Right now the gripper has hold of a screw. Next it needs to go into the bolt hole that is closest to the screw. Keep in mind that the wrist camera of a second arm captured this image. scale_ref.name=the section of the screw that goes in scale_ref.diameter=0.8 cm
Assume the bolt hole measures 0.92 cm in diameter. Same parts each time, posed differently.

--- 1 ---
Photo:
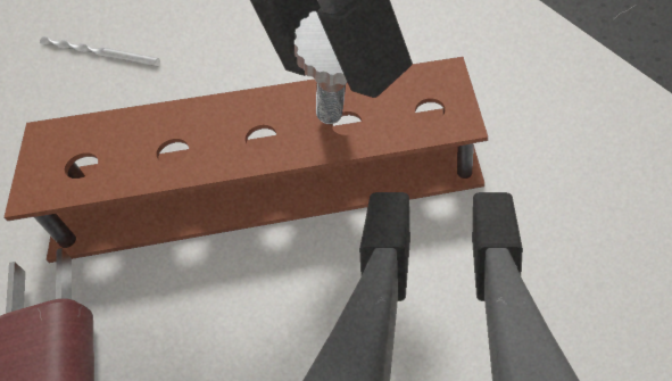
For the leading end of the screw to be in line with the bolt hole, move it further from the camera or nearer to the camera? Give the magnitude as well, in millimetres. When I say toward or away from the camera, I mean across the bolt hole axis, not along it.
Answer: 2.5 mm nearer
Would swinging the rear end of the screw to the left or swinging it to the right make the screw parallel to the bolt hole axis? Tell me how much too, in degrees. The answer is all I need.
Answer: 7.4° left
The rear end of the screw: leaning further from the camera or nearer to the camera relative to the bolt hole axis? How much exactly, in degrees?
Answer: 15.8° nearer
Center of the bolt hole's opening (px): [346, 123]

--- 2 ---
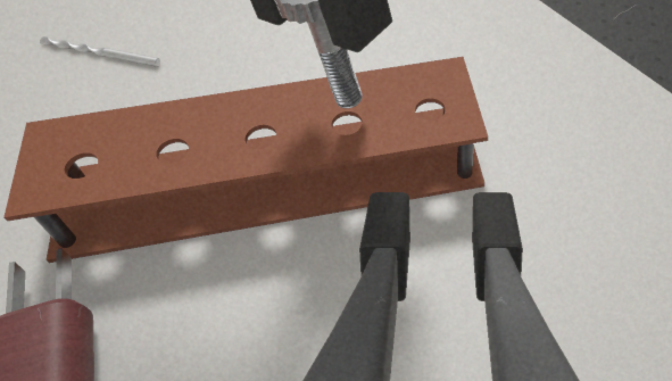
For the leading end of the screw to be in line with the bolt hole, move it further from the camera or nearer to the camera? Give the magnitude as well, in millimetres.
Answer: 2.0 mm nearer
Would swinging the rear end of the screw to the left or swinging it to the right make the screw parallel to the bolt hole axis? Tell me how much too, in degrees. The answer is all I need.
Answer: 6.8° right
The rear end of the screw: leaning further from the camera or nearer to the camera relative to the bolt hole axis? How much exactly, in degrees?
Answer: 8.5° further
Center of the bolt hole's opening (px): [346, 123]

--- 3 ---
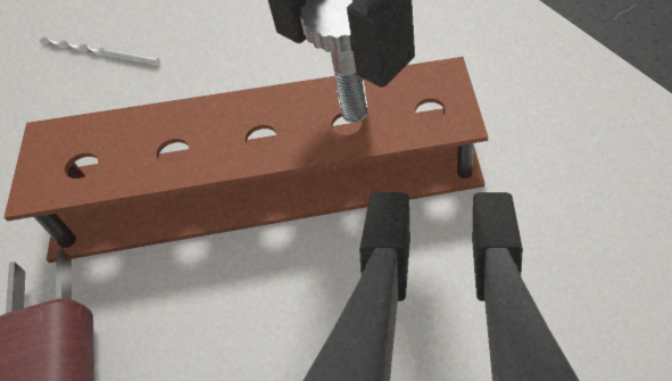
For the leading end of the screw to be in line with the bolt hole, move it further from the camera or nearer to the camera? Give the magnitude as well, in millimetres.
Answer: 2.2 mm nearer
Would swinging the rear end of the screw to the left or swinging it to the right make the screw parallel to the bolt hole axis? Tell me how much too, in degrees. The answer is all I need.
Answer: 0.4° left
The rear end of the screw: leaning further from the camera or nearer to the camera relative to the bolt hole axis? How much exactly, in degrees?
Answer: 0.4° further
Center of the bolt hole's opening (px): [346, 123]

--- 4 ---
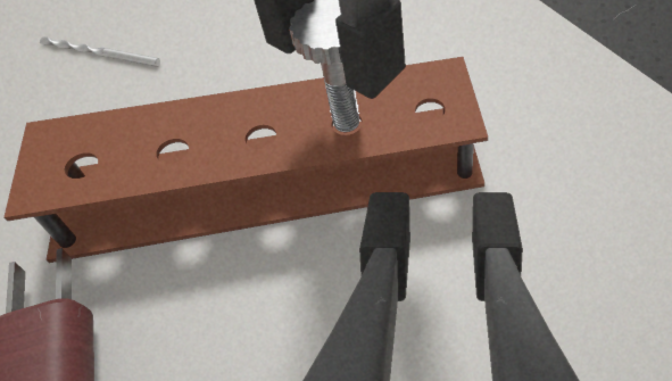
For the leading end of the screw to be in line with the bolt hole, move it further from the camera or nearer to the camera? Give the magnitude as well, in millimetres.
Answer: 0.0 mm
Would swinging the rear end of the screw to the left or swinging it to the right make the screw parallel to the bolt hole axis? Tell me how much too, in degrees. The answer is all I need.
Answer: 0.0°
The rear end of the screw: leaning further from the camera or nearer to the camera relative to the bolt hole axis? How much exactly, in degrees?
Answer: 0.0°
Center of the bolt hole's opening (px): [346, 123]
